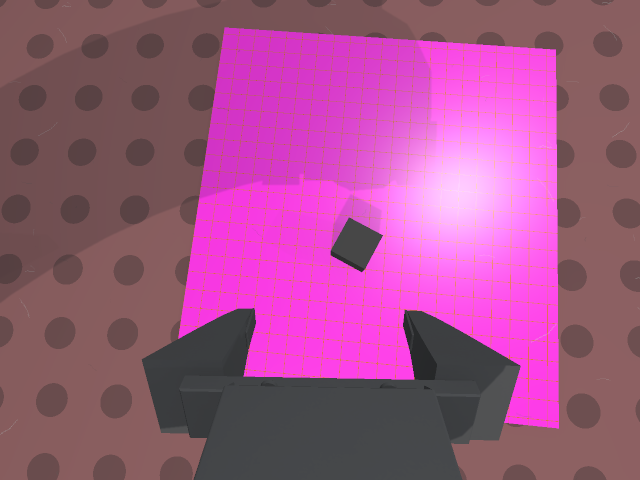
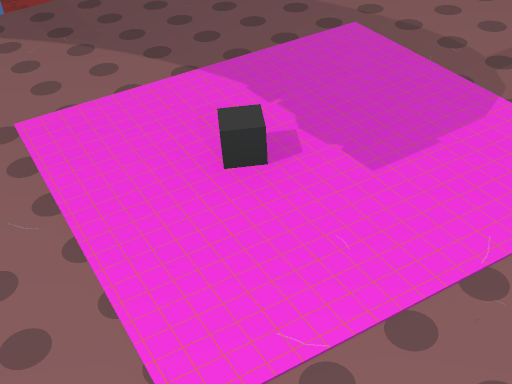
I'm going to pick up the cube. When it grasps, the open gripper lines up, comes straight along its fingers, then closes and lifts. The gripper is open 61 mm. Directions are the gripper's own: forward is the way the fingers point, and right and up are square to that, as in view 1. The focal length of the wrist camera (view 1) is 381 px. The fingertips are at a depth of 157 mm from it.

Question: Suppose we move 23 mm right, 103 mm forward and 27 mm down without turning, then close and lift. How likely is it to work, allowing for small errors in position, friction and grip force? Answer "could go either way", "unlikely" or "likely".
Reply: could go either way

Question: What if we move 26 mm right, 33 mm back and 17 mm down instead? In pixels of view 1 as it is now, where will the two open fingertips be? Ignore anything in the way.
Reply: (315, 413) and (489, 417)

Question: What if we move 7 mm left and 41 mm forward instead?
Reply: (257, 266) and (376, 267)

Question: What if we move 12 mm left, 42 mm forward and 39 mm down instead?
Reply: (252, 327) and (362, 329)

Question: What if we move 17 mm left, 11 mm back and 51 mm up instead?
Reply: (185, 208) and (370, 209)
